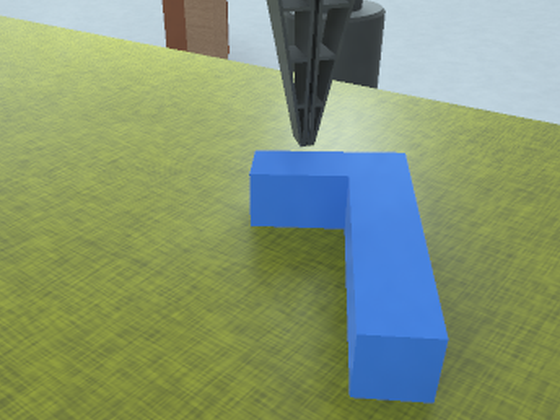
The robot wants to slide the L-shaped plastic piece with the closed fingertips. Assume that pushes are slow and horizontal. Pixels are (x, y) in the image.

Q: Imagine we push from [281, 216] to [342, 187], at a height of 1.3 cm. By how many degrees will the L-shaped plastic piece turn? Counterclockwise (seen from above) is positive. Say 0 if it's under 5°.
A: -23
